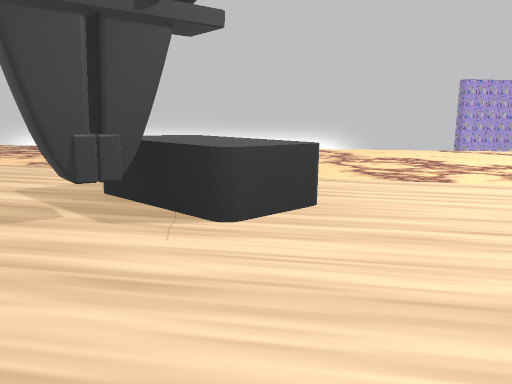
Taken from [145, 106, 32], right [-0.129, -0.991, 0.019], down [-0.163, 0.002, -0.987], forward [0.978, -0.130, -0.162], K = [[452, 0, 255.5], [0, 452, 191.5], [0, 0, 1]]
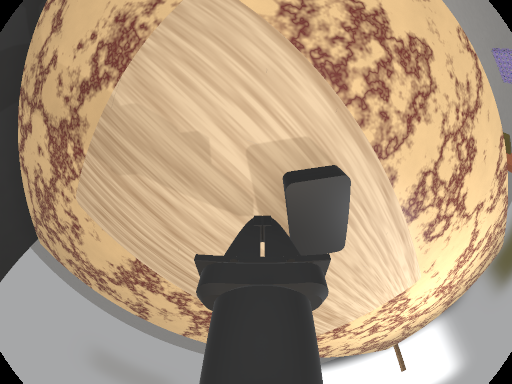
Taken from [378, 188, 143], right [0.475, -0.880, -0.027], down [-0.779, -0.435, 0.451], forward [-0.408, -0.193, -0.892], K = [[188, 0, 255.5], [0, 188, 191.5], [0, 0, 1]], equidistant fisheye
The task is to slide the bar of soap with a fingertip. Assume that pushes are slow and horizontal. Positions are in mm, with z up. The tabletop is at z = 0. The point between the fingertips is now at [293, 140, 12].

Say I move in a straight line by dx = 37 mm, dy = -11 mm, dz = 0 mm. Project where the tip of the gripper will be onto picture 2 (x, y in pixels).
[296, 196]

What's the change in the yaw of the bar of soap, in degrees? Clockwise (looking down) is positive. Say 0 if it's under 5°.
28

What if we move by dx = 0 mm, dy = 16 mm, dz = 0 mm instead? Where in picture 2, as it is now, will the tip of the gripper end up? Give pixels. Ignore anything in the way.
[246, 216]
